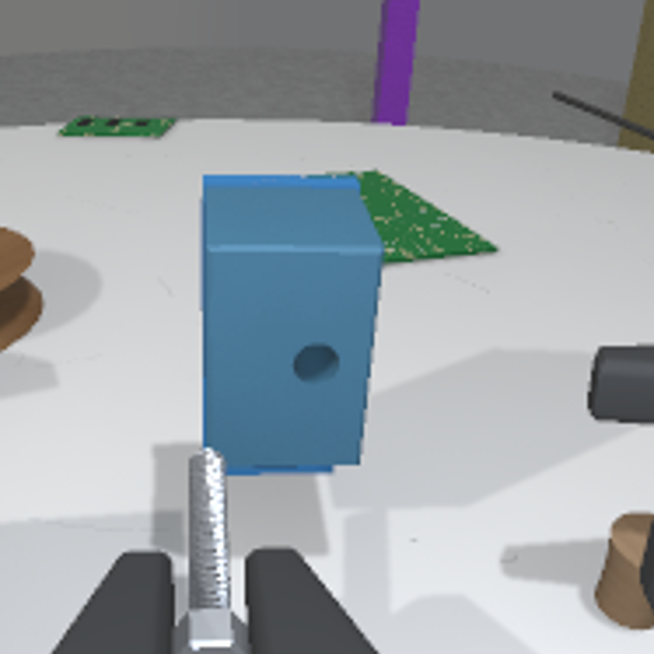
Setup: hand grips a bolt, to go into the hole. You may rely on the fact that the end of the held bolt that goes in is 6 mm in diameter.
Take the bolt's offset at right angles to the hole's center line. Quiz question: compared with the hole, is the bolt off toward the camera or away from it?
Away from it
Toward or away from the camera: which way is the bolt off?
Away from the camera
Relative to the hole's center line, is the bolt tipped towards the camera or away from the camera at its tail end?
Away
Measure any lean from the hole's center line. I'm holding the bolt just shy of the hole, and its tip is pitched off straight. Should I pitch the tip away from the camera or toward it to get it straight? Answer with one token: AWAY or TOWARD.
AWAY
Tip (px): (206, 461)
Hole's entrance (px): (316, 364)
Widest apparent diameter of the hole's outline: 47 px
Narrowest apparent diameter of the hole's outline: 40 px
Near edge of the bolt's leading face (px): (204, 448)
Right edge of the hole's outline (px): (339, 361)
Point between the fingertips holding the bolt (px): (209, 580)
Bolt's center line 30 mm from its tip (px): (210, 614)
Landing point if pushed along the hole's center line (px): (206, 445)
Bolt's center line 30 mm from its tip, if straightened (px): (210, 595)
